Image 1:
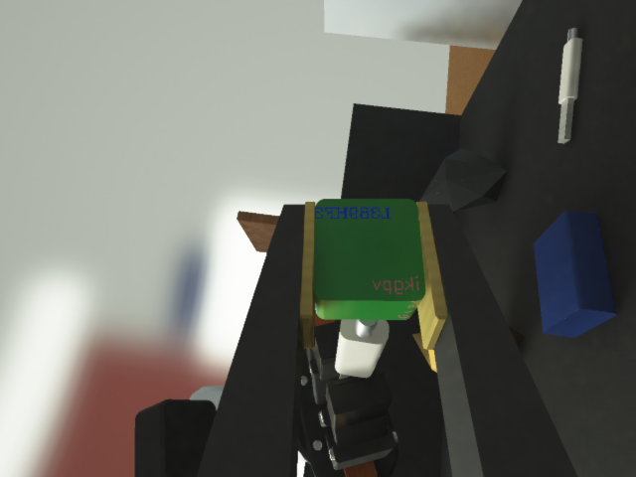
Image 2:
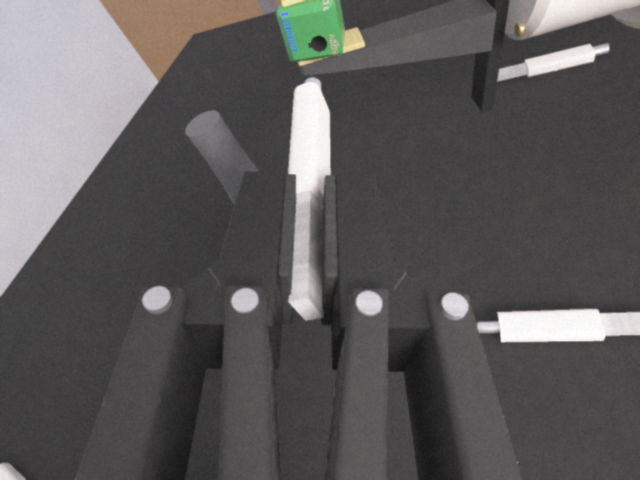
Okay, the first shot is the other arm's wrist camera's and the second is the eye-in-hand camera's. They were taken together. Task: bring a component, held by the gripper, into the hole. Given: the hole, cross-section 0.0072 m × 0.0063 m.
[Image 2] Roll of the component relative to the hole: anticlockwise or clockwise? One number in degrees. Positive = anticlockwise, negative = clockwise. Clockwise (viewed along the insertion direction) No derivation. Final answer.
+8
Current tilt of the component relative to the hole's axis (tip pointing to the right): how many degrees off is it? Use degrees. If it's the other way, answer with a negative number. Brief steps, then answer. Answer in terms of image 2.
Tip at (312, 85)
50 mm back along its center line: (309, 192)
If it were straight, that would be at (295, 196)
The difference has a component of 13.6 px to the right
At about 3.77 px/mm, that's 13.6 / 3.77 = 3.6 mm
Its tail end leans asin(3.6 / 50) = 4° that way, so its tip points to the left
=> -4
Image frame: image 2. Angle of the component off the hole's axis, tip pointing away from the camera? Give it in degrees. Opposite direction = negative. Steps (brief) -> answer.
Tip at (312, 85)
50 mm back along its center line: (309, 192)
If it were straight, that would be at (295, 196)
The difference has a component of 6.2 px nearer to the camera
At about 2.47 px/mm, that's 6.2 / 2.47 = 2.5 mm
Its tail end leans asin(2.5 / 50) = 3° that way, so its tip points further from the camera
=> +3
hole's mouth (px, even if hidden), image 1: (377, 286)
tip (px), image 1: (368, 316)
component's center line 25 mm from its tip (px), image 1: (360, 343)
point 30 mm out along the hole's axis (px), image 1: (366, 320)
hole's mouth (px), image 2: (319, 43)
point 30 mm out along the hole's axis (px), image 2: (311, 92)
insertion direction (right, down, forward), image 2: [0.08, -0.82, 0.57]
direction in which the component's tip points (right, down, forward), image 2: [0.00, -0.80, 0.60]
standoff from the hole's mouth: 25.9 mm
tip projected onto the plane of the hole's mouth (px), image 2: (319, 44)
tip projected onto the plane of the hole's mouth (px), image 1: (377, 286)
